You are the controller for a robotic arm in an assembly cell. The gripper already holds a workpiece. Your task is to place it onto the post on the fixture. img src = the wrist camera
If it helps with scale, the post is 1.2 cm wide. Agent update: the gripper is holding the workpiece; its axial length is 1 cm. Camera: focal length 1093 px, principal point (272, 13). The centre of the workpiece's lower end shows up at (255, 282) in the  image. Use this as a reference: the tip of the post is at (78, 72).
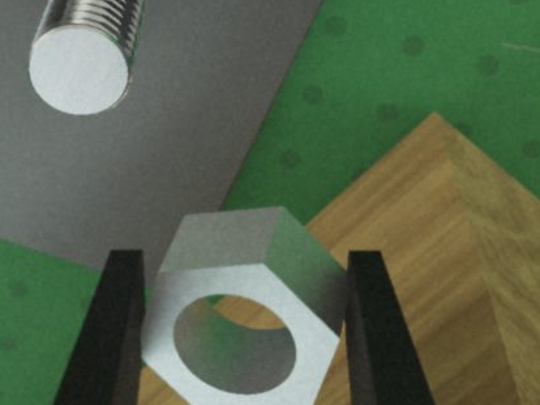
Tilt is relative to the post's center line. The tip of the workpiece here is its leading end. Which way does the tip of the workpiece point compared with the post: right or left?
Right

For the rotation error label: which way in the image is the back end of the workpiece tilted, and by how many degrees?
Left, 12°

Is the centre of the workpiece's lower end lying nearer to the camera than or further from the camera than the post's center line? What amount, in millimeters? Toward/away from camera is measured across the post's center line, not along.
17 mm further

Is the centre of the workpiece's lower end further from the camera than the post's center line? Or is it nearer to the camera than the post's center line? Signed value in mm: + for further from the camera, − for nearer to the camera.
17
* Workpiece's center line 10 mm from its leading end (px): (234, 344)
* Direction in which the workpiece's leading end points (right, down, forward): [0.20, -0.41, 0.89]
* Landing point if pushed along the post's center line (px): (255, 219)
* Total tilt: 13°
